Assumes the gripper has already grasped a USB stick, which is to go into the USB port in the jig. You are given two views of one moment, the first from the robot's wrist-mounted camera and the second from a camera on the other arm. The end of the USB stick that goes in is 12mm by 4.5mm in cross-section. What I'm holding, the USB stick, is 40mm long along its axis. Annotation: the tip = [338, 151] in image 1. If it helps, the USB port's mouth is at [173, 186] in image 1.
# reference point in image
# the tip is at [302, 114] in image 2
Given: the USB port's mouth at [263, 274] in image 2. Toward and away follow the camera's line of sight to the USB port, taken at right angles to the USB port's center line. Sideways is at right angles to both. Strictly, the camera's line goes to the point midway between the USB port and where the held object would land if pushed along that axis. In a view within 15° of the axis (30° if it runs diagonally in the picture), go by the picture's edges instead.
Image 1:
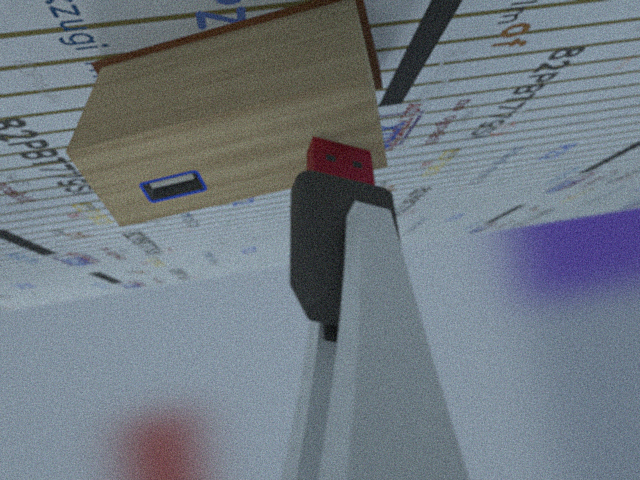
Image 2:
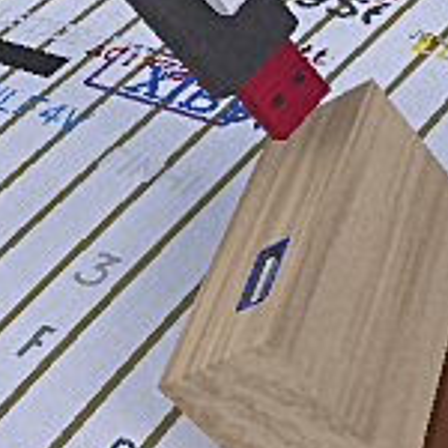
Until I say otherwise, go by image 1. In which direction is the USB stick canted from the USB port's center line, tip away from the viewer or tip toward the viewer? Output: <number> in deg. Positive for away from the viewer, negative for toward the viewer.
0
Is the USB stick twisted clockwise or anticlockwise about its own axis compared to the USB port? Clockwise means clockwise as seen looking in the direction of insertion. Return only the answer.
Clockwise
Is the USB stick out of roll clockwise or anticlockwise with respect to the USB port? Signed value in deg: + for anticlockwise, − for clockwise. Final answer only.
-34
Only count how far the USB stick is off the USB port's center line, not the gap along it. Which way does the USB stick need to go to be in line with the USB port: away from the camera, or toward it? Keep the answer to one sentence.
It needs to go away from the camera.
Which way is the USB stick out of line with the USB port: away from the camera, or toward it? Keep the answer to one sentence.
It is out of line toward the camera.
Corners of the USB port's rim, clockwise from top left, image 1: [141, 184], [195, 172], [204, 188], [152, 200]
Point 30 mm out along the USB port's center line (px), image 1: [149, 298]
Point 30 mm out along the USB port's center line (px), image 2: [124, 124]
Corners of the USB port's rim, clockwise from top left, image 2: [262, 251], [286, 240], [263, 297], [239, 308]
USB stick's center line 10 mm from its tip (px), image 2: [264, 70]
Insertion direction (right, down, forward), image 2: [0.55, 0.61, 0.57]
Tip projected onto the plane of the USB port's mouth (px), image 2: [315, 129]
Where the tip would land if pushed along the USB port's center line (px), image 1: [337, 140]
